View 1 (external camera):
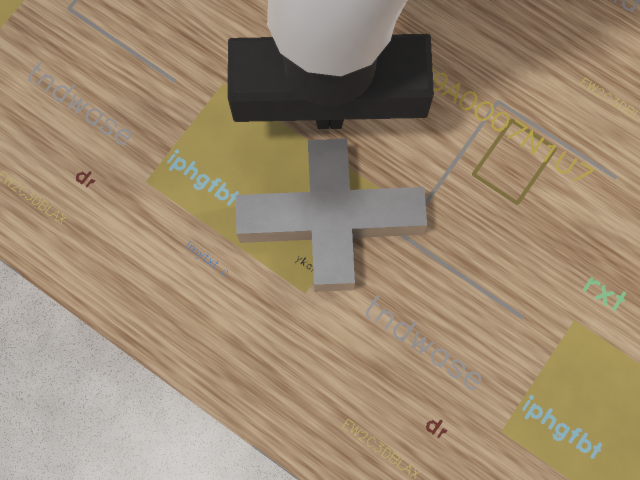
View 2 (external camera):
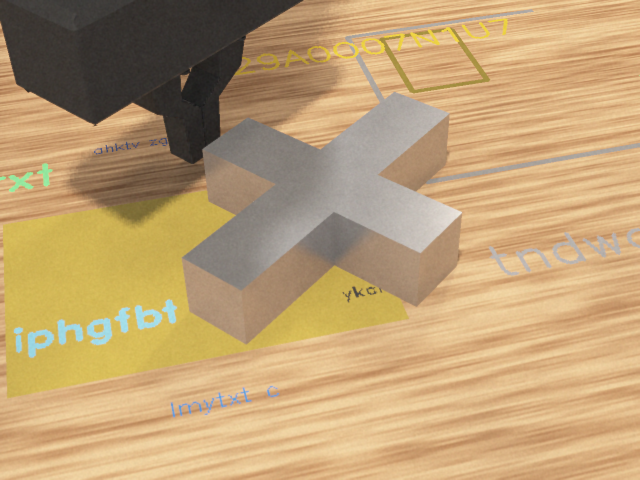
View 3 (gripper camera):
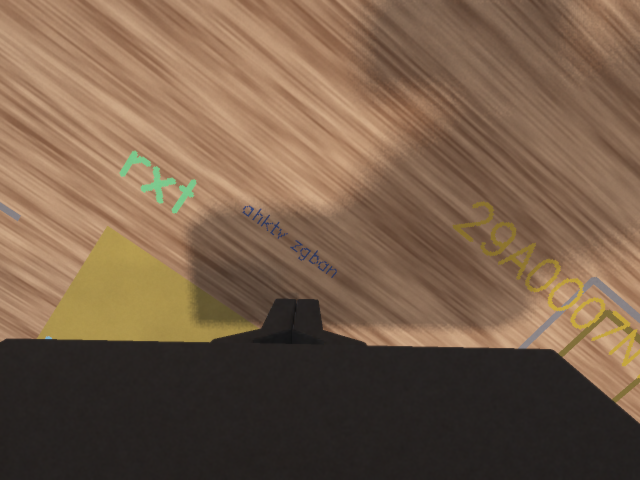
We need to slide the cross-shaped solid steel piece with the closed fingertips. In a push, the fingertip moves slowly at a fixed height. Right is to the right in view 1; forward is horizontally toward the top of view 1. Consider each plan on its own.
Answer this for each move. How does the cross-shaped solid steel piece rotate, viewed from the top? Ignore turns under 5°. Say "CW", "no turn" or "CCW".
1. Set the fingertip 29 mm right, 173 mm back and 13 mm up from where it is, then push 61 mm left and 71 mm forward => CW
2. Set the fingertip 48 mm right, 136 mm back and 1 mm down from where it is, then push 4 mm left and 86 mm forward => CCW
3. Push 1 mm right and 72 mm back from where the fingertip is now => no turn
